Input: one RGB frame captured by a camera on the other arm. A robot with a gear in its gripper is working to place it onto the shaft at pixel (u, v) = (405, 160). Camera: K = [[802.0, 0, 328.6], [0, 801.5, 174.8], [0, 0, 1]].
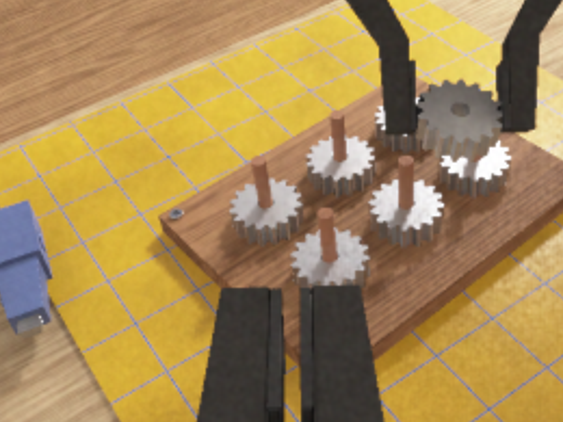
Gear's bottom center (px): (455, 130)
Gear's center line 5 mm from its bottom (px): (458, 119)
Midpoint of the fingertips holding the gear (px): (457, 132)
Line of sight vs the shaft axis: 48.6°
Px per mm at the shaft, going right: 2.8
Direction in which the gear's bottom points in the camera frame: [-0.04, 0.64, 0.77]
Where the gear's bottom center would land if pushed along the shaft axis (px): (453, 186)
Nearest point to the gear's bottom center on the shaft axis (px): (405, 104)

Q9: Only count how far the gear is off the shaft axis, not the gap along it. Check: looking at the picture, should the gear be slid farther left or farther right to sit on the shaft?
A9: Farther left

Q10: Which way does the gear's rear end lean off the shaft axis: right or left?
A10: Right

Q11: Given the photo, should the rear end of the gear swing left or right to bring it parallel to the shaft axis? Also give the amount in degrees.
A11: Left, 7.1°

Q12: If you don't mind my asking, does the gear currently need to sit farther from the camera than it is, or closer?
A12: farther

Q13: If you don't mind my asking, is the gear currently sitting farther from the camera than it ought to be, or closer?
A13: closer
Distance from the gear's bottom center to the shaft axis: 21.6 mm
